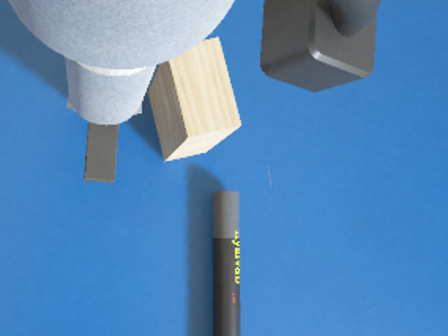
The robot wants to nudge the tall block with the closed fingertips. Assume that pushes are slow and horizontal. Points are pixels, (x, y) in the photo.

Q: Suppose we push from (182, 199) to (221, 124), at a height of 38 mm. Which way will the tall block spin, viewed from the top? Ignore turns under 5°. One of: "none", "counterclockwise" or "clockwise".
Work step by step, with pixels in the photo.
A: In the photo, it goes mostly up.
The center of mass is at (188, 106).
The push's line passes right of the center of mass.
Pushing up, right of the center of mass, turns it counterclockwise.
Answer: counterclockwise
